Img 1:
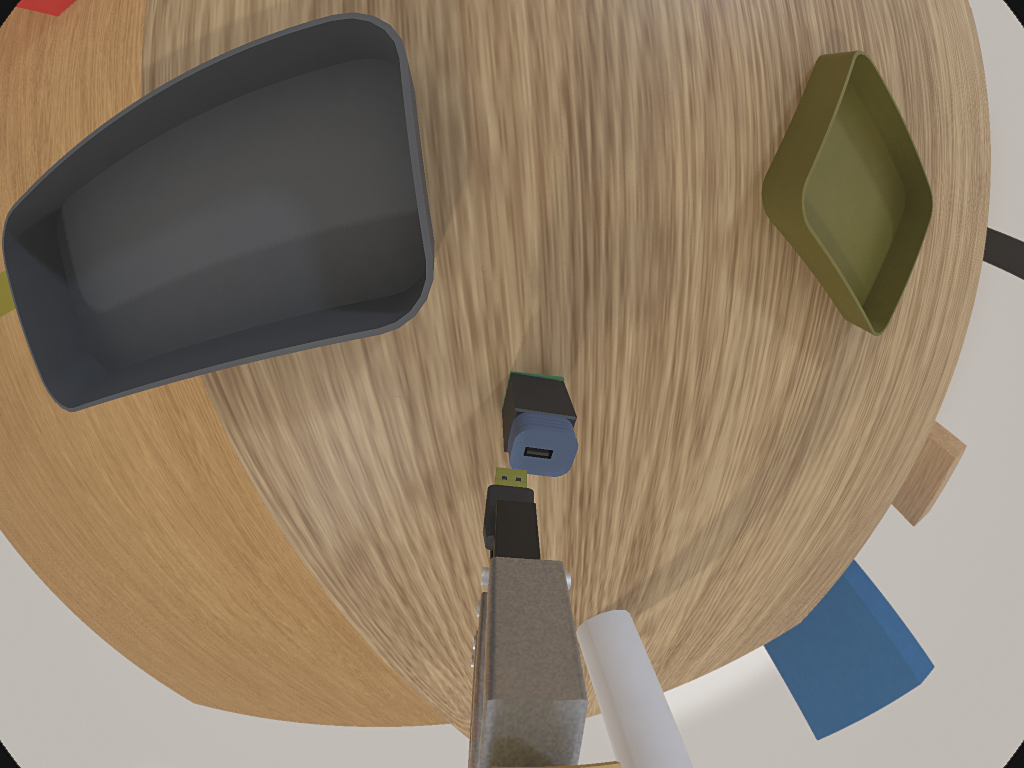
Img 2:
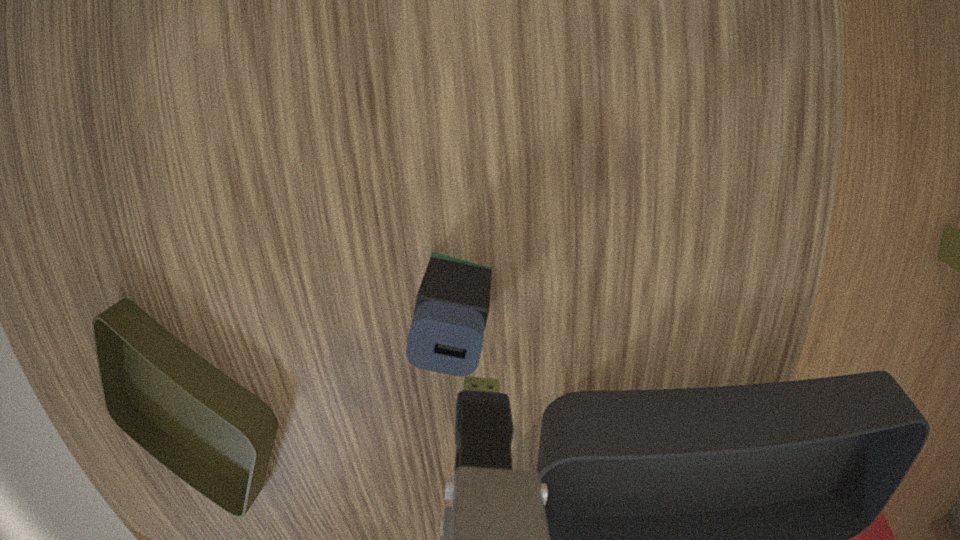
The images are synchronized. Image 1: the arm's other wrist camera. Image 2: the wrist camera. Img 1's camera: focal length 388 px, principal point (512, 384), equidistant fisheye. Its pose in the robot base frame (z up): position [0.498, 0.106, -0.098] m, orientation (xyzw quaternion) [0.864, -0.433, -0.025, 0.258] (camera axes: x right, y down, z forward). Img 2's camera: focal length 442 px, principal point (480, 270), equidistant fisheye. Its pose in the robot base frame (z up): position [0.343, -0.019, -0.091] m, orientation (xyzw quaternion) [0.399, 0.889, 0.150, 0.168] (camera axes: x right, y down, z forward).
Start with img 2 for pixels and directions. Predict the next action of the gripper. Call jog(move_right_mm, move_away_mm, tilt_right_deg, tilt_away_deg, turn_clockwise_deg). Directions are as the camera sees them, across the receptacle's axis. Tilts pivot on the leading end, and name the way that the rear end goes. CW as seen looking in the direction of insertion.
jog(-12.6, -0.8, -4, 5, 4)
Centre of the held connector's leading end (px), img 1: (511, 472)
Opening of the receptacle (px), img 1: (538, 453)
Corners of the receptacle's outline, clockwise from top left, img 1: (525, 446), (553, 450), (550, 459), (523, 455)
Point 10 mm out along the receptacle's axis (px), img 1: (541, 467)
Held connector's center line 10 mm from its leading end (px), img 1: (510, 490)
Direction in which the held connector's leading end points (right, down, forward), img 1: [0.03, -0.52, 0.85]
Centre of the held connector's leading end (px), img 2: (480, 382)
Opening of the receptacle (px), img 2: (450, 351)
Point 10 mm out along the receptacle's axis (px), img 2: (447, 367)
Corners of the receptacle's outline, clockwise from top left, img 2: (434, 343), (467, 349), (464, 359), (433, 353)
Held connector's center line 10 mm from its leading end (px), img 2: (481, 399)
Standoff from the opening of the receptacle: 14.9 mm
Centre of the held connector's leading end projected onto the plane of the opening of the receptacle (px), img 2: (482, 357)
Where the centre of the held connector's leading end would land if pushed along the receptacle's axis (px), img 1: (509, 449)

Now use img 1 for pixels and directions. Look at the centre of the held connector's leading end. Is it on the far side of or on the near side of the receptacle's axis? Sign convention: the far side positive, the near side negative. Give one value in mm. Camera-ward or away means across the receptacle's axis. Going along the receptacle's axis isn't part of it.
-3.6

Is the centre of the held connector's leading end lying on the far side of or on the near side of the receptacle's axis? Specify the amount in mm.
Near side, 3.6 mm

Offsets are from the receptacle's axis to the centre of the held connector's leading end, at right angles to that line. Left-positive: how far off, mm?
12.1 mm
